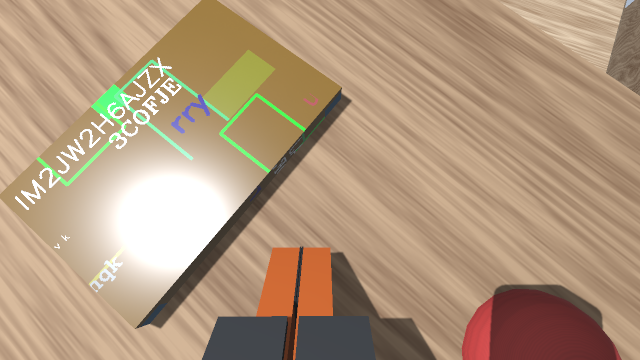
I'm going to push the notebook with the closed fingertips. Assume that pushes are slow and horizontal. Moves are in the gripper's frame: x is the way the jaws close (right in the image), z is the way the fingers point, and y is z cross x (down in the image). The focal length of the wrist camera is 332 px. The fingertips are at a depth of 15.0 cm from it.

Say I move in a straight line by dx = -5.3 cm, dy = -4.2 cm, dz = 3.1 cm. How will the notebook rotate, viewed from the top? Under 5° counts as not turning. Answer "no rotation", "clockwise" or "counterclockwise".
no rotation

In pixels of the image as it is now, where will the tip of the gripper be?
(195, 154)
